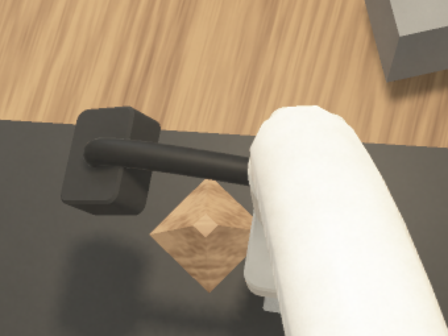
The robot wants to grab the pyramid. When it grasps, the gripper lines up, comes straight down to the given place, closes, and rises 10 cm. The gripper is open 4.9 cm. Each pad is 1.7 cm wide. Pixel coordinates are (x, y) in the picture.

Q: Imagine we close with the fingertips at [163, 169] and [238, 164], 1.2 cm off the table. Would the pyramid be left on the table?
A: Yes.
